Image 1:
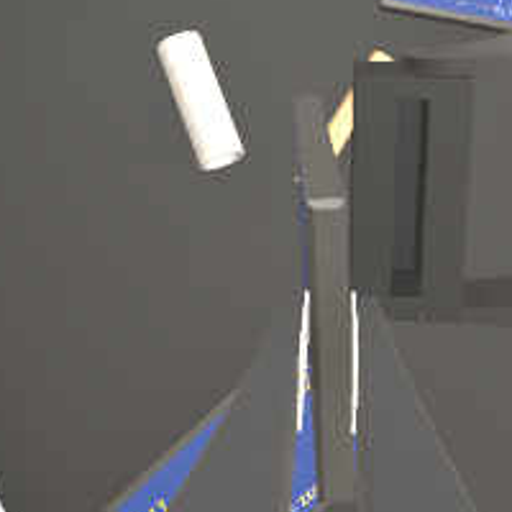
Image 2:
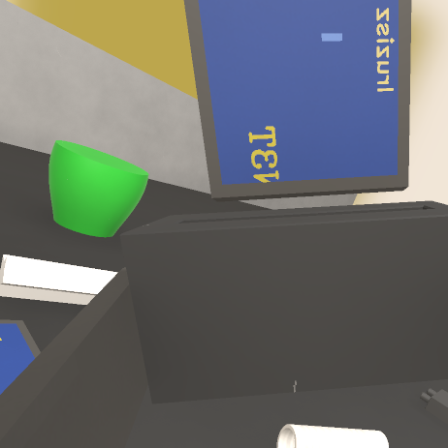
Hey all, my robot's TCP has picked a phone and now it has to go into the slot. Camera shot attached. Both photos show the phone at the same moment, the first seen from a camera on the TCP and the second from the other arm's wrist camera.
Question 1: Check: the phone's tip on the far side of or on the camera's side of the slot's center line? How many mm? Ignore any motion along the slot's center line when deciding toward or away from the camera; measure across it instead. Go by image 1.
5.2 mm to the camera's side

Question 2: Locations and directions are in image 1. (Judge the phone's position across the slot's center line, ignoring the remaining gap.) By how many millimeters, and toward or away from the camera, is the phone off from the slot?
5.2 mm toward the camera.

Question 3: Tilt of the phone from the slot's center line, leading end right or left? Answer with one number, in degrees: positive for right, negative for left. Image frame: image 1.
-4

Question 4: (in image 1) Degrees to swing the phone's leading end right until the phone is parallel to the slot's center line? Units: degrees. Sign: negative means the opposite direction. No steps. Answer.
4

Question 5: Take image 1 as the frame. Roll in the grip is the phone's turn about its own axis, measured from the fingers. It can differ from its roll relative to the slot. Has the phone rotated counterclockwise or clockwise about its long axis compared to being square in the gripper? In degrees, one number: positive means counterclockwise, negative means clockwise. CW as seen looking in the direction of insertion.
4

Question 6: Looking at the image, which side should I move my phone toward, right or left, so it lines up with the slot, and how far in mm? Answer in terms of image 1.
Right, 28.4 mm

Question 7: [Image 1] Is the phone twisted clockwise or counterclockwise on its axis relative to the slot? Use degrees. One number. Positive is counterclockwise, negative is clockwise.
3

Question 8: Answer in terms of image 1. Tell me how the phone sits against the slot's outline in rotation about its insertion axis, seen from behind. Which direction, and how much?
Counterclockwise, 3 degrees
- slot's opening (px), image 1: [409, 202]
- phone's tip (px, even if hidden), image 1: [310, 194]
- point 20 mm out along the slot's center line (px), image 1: [414, 222]
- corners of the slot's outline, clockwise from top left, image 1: [398, 100], [428, 100], [419, 299], [390, 298]
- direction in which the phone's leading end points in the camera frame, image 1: [-0.04, -0.27, 0.96]
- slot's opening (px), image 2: [305, 213]
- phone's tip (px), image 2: [312, 195]
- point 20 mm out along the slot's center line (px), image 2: [299, 126]
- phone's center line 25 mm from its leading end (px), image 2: [306, 106]
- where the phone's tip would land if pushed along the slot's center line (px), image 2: [312, 203]
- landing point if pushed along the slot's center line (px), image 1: [311, 192]
